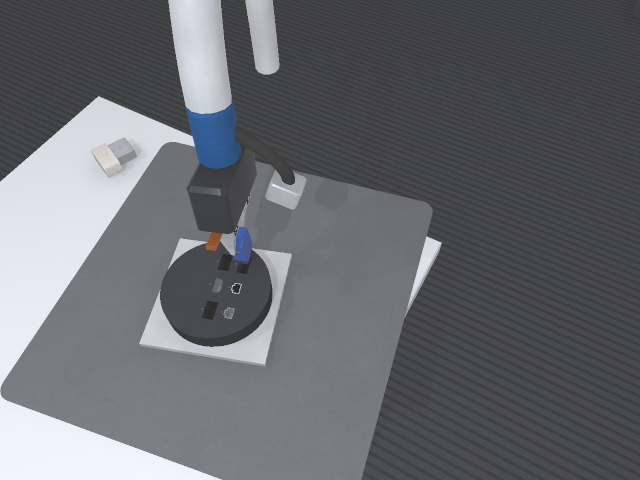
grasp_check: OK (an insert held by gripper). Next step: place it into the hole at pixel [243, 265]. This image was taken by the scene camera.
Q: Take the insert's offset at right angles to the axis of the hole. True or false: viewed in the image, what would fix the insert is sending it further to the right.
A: False
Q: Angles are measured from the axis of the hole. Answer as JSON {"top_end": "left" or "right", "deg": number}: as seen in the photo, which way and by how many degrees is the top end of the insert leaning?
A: {"top_end": "left", "deg": 4}
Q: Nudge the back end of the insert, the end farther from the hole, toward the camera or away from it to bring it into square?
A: Away from it
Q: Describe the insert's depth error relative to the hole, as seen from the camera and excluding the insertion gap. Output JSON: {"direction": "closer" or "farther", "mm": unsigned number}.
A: {"direction": "farther", "mm": 11}
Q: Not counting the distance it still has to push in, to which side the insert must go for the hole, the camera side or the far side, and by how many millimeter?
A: To the camera side, 11 mm.
